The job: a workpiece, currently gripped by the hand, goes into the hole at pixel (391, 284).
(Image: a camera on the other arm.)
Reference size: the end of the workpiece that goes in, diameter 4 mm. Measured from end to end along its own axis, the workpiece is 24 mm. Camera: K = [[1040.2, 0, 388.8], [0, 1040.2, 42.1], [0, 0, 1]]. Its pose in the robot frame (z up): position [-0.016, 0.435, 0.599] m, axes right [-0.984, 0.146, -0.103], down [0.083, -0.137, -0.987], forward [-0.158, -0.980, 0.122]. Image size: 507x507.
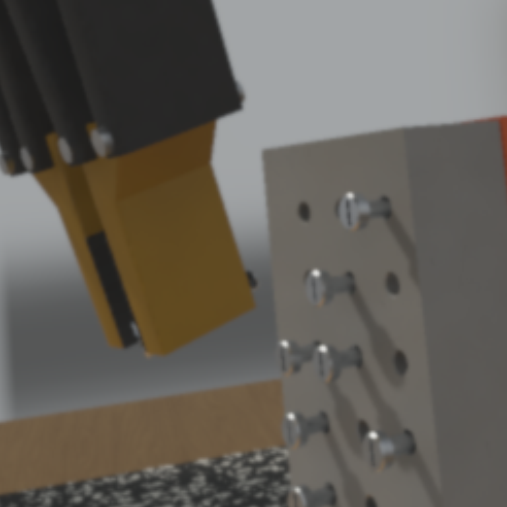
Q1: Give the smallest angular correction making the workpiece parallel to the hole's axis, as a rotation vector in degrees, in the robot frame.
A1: [10, -18, 17]
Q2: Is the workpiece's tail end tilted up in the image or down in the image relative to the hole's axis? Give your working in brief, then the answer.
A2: Tip at (254, 277)
20 mm back along its center line: (158, 329)
If it were straight, that would be at (157, 293)
The difference has a component of 35.2 px down in the image
At about 5.62 px/mm, that's 35.2 / 5.62 = 6.3 mm
Its tail end leans asin(6.3 / 20) = 18° that way, so its tip points up in the image
Answer: Down
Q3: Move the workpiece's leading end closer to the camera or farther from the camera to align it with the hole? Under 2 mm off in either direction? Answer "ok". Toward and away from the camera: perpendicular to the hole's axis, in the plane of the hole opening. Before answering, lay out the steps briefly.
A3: Tip at (254, 277), hole at (391, 284)
Gap along the axis ≈ 31.7 mm
Pushed straight in, it lands at (386, 255)
Its miss has a component of 0.4 px farther from the camera
Scale that way ≈ 2.81 px/mm
Offset = 0.4 / 2.81 = 0.1 mm
Answer: ok
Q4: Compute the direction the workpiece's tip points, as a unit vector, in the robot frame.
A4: [-0.92, -0.18, 0.35]
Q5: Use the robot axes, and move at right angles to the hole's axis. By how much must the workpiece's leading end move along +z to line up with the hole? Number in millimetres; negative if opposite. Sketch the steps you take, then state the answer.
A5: Move down in the image ≈ 6.0 mm, along [-0.05, 0.10, -0.99]
Move farther from the camera ≈ -0.1 mm, along [0.47, -0.87, -0.11]
z: 6.0 × -0.99 + -0.1 × -0.11 = -5.9 mm
Answer: -5.9
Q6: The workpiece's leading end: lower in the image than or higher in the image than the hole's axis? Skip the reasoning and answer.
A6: Higher
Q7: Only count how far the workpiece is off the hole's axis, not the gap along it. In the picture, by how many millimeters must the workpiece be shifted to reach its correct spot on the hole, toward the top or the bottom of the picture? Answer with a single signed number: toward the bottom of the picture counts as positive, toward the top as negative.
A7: +6.0 mm
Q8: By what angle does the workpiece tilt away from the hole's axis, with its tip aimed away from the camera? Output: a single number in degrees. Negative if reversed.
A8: -19
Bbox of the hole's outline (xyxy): [385, 273, 398, 295]
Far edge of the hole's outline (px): (385, 285)
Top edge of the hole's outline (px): (389, 273)
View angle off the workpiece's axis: 81 degrees
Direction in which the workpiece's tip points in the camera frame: [0.84, -0.39, 0.36]
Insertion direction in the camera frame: [0.80, -0.01, 0.60]
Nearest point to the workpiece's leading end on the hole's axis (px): (259, 309)
